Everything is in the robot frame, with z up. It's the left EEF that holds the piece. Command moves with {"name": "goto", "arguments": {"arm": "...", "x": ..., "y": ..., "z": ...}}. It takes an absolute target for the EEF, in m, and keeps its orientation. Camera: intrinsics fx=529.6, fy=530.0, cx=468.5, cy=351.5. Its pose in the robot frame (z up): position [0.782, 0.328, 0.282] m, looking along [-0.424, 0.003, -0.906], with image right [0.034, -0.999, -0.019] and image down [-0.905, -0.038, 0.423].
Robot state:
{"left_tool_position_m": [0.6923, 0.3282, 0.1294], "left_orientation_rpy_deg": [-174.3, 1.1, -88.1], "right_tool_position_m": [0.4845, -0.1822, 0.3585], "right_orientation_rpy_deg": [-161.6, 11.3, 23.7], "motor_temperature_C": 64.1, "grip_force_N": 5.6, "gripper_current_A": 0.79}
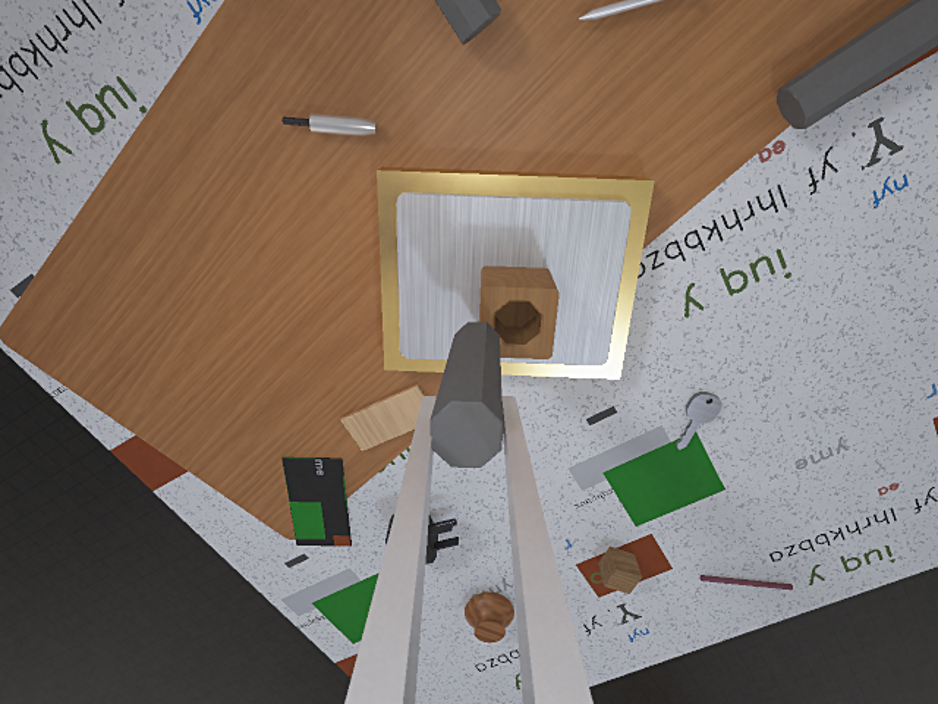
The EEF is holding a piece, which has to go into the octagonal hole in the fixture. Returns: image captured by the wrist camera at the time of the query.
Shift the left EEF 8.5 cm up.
{"name": "goto", "arguments": {"arm": "left", "x": 0.6923, "y": 0.3282, "z": 0.2144}}

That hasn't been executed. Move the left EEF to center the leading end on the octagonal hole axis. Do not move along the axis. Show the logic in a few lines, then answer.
Now at [0.6923, 0.3282, 0.1294]
Move by [0.0090, -0.0185, 0.0000]
x: 0.6923 + 0.0090 = 0.7013
y: 0.3282 - 0.0185 = 0.3097
z: 0.1294 + 0.0000 = 0.1294
Answer: {"name": "goto", "arguments": {"arm": "left", "x": 0.7013, "y": 0.3097, "z": 0.1294}}
